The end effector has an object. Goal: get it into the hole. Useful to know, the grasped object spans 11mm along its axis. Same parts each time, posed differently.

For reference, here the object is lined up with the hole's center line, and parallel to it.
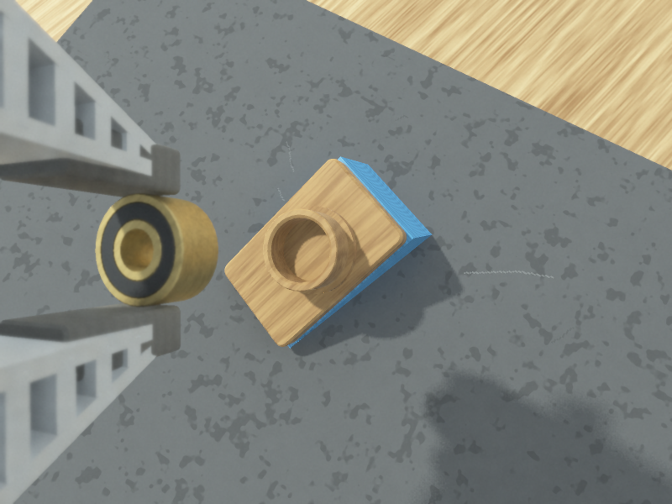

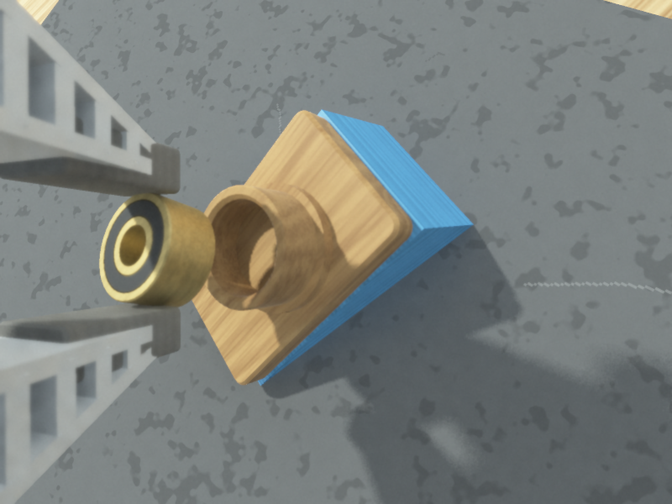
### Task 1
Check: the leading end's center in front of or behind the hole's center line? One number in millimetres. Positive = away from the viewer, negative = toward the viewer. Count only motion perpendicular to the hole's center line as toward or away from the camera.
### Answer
4.9

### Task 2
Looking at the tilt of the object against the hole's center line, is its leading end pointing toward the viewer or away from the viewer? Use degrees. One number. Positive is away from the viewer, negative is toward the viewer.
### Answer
2
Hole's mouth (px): [236, 247]

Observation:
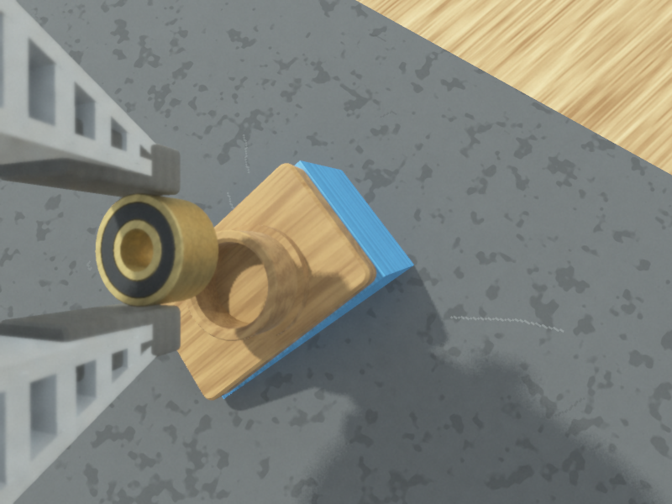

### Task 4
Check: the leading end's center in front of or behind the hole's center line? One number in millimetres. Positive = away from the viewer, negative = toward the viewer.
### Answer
-1.2

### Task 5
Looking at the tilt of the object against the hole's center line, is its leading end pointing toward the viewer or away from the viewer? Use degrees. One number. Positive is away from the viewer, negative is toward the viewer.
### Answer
0
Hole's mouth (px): [227, 285]

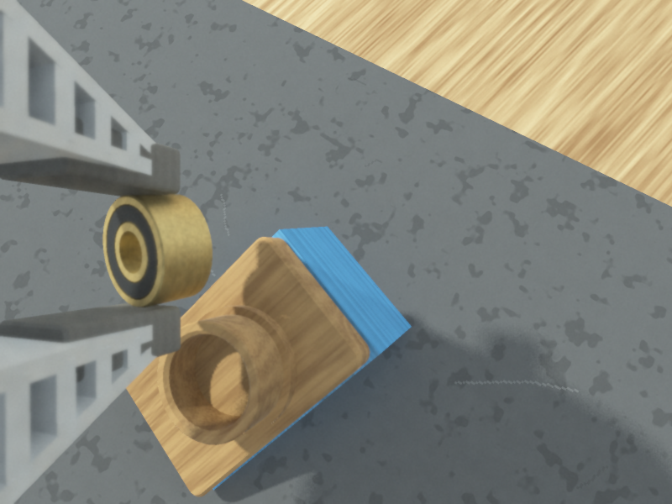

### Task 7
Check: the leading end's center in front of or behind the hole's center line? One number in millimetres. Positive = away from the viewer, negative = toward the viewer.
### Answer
-7.7

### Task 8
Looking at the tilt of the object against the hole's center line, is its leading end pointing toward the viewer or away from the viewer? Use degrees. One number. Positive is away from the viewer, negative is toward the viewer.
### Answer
-17
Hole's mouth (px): [204, 383]

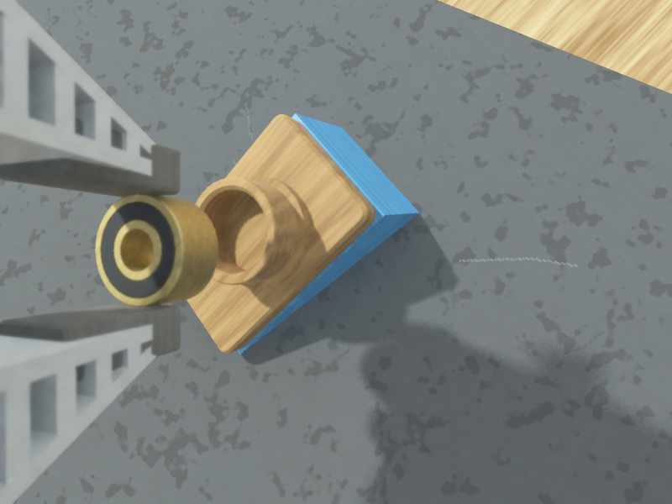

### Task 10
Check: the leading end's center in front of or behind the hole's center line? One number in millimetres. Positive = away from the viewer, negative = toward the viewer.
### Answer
-4.1

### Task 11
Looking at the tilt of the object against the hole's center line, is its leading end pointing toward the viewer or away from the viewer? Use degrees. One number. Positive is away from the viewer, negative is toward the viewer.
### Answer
4
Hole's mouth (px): [229, 231]
